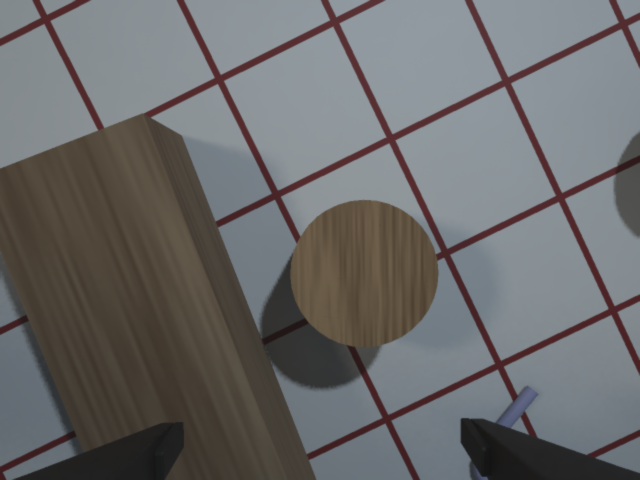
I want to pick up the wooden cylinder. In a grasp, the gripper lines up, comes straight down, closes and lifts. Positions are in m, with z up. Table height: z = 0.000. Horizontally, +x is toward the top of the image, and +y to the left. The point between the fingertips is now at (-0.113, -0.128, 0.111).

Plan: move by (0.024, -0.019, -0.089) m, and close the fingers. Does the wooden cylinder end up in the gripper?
Yes

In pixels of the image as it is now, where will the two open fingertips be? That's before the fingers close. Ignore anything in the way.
(287, 280) and (448, 278)

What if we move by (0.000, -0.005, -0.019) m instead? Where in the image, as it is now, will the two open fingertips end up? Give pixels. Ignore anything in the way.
(221, 403) and (459, 400)
